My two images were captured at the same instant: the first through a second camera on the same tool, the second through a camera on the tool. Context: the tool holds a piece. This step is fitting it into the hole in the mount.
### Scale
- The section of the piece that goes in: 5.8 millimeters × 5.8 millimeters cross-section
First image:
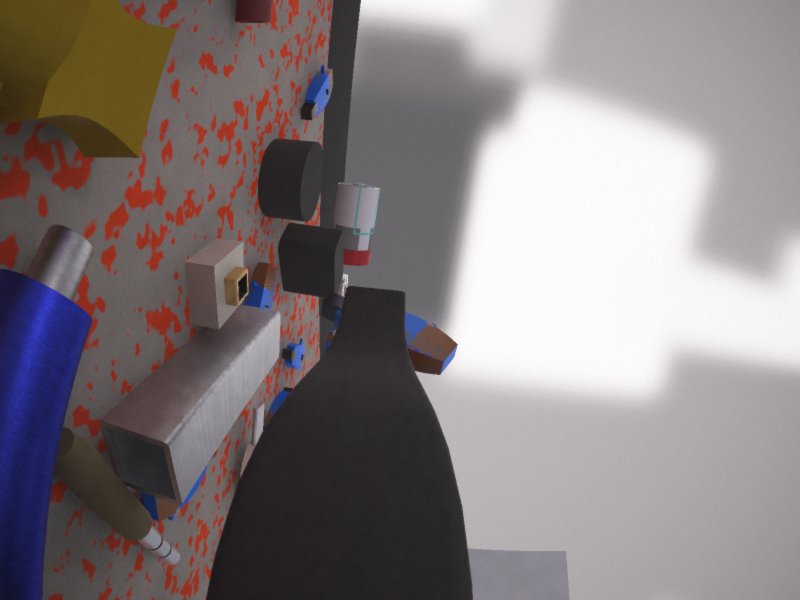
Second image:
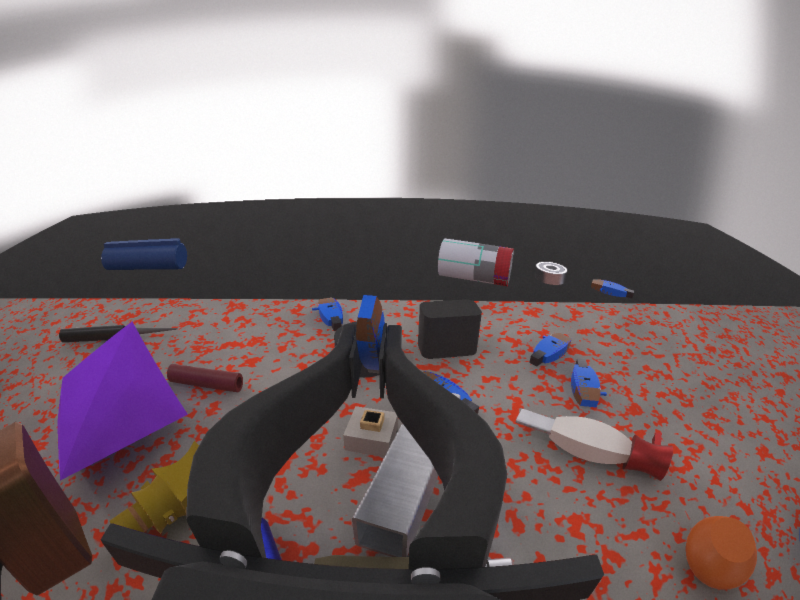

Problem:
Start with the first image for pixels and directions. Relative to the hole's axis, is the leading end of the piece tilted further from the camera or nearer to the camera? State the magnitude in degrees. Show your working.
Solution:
If it were straight, the piece would be seen about 80° from end-on
It's seen about 60° from end-on
Its tail end leans 80 - 60 = 20° nearer to the camera, so its leading end points further from the camera
So: Further, 20°
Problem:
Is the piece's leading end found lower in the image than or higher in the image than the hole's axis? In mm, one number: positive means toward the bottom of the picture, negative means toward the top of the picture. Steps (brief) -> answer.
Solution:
Leading end at (327, 304), hole at (242, 287)
Gap along the axis ≈ 27.0 mm
Pushed straight in, it lands at (245, 290)
Its miss has a component of 2.8 px toward the bottom of the picture
Scale that way ≈ 3.22 px/mm
Offset = 2.8 / 3.22 = 0.9 mm
So: 0.9
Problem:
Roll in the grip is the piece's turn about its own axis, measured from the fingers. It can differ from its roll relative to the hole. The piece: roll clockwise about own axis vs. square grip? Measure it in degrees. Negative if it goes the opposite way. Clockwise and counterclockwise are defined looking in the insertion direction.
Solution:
7
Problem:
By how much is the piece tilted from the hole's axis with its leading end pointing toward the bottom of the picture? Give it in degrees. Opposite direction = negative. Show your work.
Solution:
Leading end at (327, 304)
30 mm back along its center line: (414, 343)
If it were straight, that would be at (425, 320)
The difference has a component of 23.9 px toward the bottom of the picture
At about 3.48 px/mm, that's 23.9 / 3.48 = 6.9 mm
Its tail end leans asin(6.9 / 30) = 13° that way, so its leading end points toward the top of the picture
So: -13
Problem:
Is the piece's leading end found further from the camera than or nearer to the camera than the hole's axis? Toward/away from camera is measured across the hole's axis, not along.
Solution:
Further
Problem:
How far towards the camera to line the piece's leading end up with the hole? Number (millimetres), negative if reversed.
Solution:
2.3
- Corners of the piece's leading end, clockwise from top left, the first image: (322, 299), (333, 292), (332, 308), (321, 315)
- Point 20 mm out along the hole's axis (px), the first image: (303, 297)
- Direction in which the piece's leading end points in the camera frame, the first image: [-0.87, -0.37, 0.34]
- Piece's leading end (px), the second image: (376, 367)
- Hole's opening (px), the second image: (372, 417)
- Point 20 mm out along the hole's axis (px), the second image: (371, 382)
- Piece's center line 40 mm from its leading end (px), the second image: (367, 307)
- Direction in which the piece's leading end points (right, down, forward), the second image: [0.02, 0.62, 0.78]
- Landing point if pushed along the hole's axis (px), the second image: (377, 415)
